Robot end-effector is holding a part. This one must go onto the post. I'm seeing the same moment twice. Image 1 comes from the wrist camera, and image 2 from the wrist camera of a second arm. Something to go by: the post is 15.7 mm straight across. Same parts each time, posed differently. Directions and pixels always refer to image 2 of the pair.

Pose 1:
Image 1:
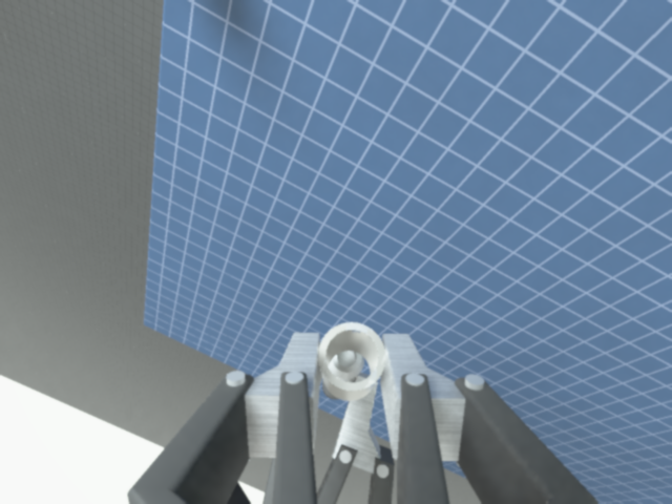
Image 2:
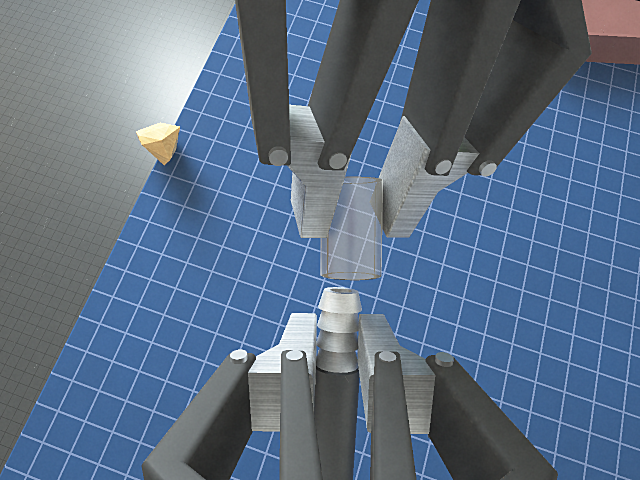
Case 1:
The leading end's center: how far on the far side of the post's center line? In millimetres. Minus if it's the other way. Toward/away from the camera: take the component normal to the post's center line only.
-6.1
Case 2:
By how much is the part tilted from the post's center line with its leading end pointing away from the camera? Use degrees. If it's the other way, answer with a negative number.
0
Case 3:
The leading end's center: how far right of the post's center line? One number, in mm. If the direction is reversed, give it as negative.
3.0
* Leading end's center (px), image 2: [350, 275]
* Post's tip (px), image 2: [341, 290]

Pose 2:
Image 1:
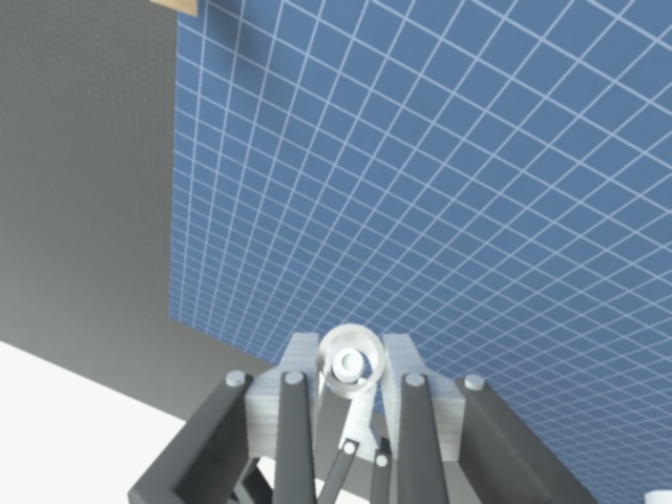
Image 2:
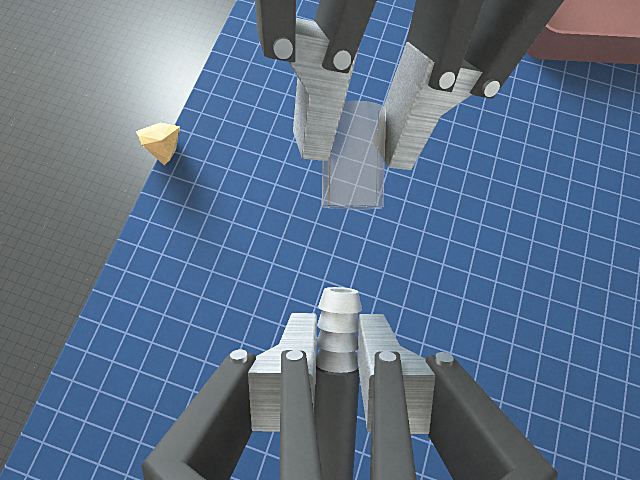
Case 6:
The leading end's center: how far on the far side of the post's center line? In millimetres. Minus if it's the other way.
-5.5
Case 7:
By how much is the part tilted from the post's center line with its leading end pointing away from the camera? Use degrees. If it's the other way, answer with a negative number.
-1
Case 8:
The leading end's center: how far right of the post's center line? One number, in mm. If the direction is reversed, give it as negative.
2.0
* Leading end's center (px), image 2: [352, 207]
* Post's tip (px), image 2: [341, 290]
